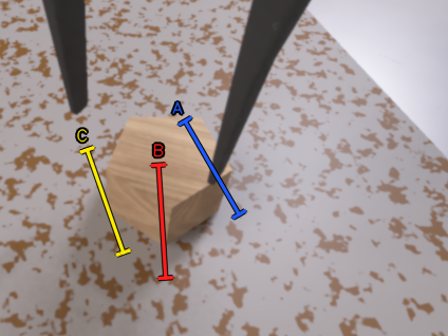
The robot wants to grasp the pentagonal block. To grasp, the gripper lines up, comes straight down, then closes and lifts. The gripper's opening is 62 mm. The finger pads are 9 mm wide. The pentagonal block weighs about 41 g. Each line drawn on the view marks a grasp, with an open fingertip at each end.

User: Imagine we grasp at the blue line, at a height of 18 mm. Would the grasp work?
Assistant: Yes
